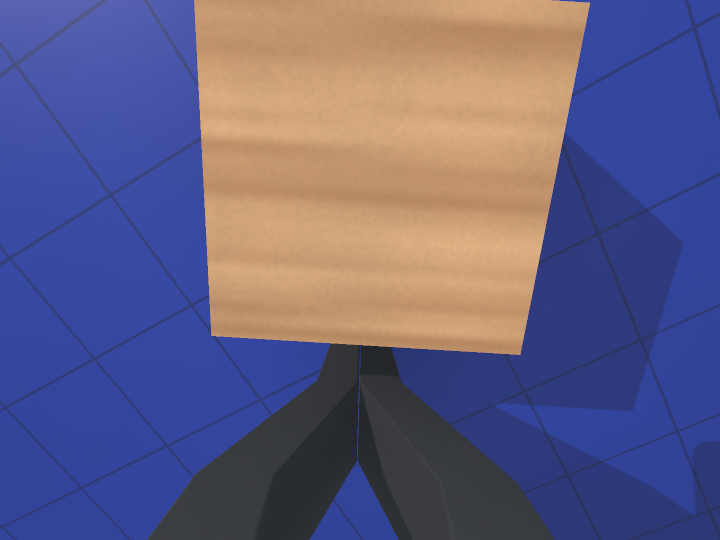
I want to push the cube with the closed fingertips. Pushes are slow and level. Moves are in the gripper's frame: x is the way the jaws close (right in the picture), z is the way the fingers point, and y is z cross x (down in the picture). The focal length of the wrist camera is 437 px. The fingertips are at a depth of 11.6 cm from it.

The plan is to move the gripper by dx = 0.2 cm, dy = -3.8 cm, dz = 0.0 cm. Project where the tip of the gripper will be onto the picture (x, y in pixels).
[370, 233]

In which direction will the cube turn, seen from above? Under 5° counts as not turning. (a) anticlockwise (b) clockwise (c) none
c
